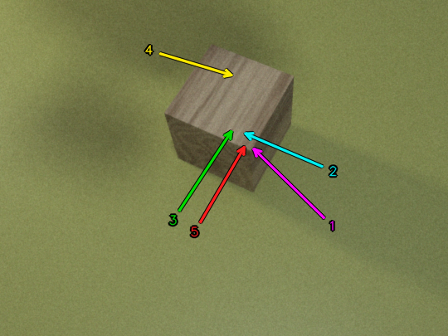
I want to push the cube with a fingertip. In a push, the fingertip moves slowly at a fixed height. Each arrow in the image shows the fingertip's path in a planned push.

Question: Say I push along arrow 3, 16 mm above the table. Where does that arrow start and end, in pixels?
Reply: From (179, 210) to (231, 131)

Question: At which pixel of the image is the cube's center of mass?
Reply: (232, 119)

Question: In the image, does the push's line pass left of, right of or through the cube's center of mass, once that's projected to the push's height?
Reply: Through it

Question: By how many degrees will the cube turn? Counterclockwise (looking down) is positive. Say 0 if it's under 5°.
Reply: 0
